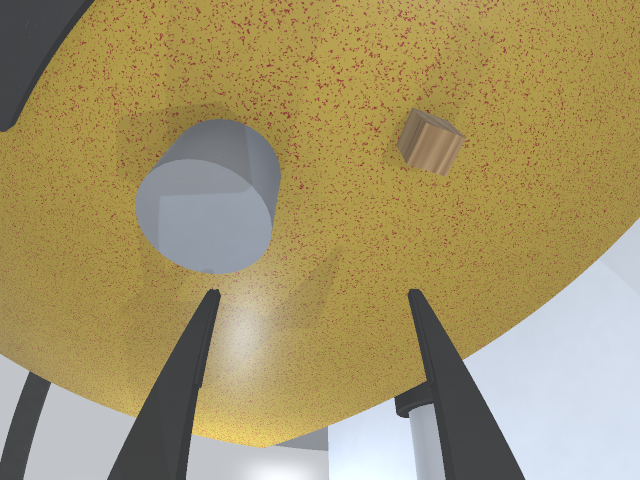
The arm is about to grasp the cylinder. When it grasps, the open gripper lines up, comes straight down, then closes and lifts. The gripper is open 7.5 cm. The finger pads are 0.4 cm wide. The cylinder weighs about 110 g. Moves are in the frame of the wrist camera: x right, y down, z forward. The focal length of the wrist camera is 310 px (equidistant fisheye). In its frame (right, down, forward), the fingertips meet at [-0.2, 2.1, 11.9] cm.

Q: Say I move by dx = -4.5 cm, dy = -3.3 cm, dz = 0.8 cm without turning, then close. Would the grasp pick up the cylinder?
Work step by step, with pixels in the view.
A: Open fingertips: [136, 214] and [296, 210]
Their height above the table: 3.6 cm
Way in: clear.
The fingers overlap it by 0.6 cm from their tips.
Width at the pads: 6.1 cm
Once gripped, the pads press on it head-on.
Weight: about 110 g
Center of mass: [212, 196], 0.2 cm horizontally from the middle of where it's gripped
The pads can hold that.
Answer: Yes.

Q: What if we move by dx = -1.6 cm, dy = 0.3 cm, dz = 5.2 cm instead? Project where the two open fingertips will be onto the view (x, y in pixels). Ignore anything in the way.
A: [222, 281] and [354, 282]

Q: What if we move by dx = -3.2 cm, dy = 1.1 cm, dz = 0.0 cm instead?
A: [153, 314] and [327, 321]

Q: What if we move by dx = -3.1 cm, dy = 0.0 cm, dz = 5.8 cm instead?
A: [201, 274] and [326, 276]

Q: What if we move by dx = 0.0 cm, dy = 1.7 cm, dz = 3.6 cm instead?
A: [242, 312] and [388, 311]

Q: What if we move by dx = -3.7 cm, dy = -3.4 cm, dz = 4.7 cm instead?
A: [185, 216] and [317, 215]

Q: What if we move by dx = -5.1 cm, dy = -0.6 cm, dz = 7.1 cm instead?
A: [180, 263] and [293, 264]

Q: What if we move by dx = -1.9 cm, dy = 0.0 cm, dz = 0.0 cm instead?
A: [178, 290] and [362, 293]

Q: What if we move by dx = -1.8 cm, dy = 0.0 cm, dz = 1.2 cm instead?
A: [190, 286] and [360, 288]
